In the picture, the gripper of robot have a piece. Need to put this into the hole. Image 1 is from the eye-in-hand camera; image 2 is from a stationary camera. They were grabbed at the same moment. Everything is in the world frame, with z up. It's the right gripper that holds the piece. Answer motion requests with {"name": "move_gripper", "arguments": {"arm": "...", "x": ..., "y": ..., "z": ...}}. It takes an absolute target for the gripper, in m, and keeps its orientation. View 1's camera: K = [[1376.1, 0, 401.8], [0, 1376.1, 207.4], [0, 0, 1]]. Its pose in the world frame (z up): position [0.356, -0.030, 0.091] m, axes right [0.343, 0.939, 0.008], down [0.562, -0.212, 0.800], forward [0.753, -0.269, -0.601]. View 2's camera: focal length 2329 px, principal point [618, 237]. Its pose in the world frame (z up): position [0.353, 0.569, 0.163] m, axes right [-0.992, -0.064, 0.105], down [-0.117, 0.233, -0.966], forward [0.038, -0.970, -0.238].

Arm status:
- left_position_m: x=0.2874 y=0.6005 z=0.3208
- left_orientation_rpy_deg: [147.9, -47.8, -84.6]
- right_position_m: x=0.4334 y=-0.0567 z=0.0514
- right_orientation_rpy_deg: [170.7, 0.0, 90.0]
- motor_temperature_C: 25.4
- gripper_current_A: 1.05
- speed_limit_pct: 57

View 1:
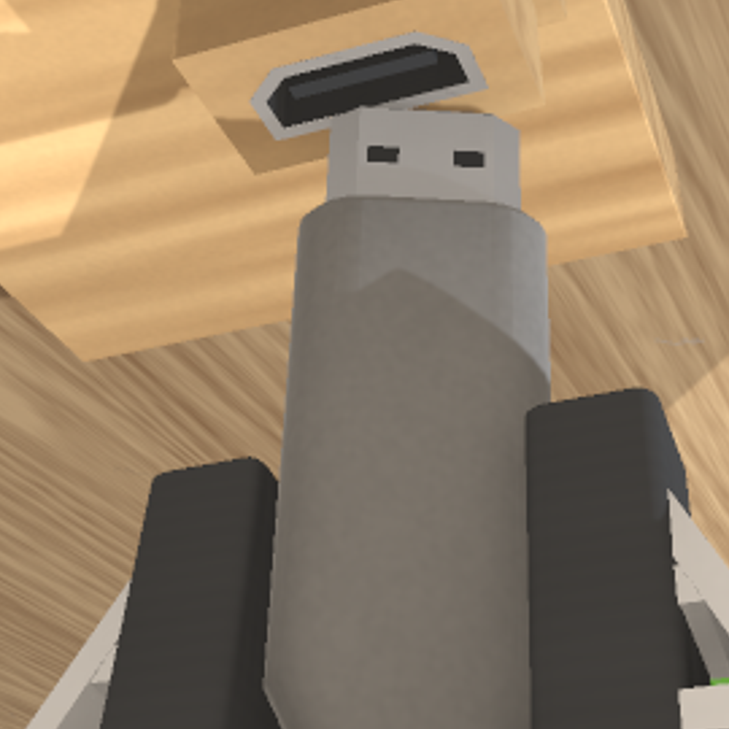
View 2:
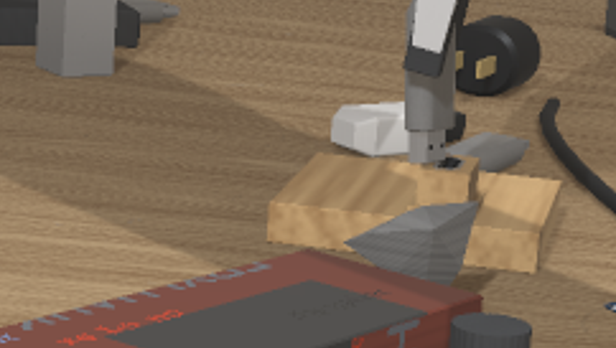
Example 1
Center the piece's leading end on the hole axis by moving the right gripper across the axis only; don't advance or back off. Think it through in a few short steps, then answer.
Now at x=0.4334 y=-0.0567 z=0.0514
Move by x=-0.0054 y=-0.0029 z=0.0000
x: 0.4334 - 0.0054 = 0.4280
y: -0.0567 - 0.0029 = -0.0596
z: 0.0514 + 0.0000 = 0.0514
=> {"name": "move_gripper", "arguments": {"arm": "right", "x": 0.4280, "y": -0.0596, "z": 0.0514}}
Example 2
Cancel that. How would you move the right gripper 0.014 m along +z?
{"name": "move_gripper", "arguments": {"arm": "right", "x": 0.4334, "y": -0.0567, "z": 0.0654}}
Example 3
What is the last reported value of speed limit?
57%
